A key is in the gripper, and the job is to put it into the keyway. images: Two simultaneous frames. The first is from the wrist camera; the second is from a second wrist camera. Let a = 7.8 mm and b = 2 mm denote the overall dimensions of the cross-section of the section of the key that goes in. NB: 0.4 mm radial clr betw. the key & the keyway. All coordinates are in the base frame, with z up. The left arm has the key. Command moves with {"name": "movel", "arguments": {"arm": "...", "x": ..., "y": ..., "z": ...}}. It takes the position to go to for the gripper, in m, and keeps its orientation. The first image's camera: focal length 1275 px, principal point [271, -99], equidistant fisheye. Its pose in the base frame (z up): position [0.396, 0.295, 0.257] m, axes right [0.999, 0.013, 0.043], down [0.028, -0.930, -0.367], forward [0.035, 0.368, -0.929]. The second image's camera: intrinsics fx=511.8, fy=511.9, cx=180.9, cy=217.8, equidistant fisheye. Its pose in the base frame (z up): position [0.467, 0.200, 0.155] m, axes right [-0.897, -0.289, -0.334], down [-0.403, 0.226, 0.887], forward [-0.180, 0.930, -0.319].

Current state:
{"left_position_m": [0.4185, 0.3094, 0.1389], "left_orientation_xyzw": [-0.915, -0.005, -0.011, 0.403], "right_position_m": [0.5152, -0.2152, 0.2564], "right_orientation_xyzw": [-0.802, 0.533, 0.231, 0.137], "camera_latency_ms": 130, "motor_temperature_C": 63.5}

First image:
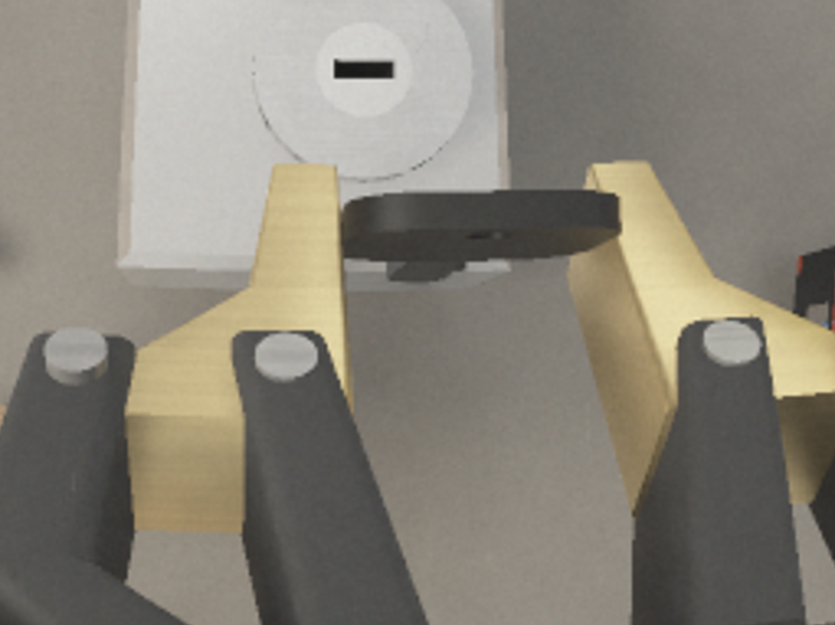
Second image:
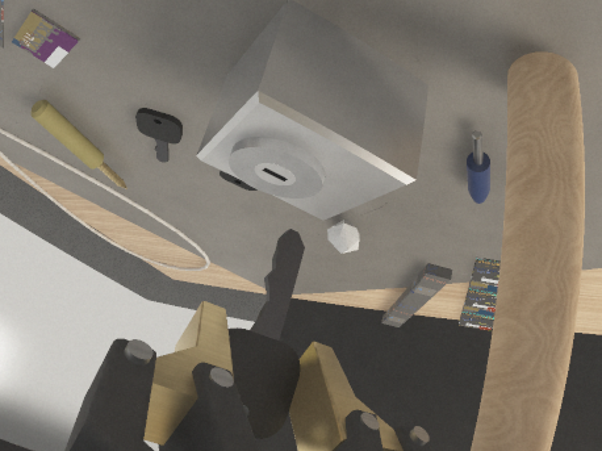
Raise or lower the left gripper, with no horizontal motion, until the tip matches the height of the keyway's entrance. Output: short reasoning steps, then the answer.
Now at [0.4185, 0.3094, 0.1389]
Move by [0.0000, 0.0000, -0.0287]
x: 0.4185 + 0.0000 = 0.4185
y: 0.3094 + 0.0000 = 0.3094
z: 0.1389 - 0.0287 = 0.1102
=> {"name": "movel", "arguments": {"arm": "left", "x": 0.4185, "y": 0.3094, "z": 0.1102}}
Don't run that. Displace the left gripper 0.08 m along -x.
{"name": "movel", "arguments": {"arm": "left", "x": 0.3385, "y": 0.3094, "z": 0.1389}}
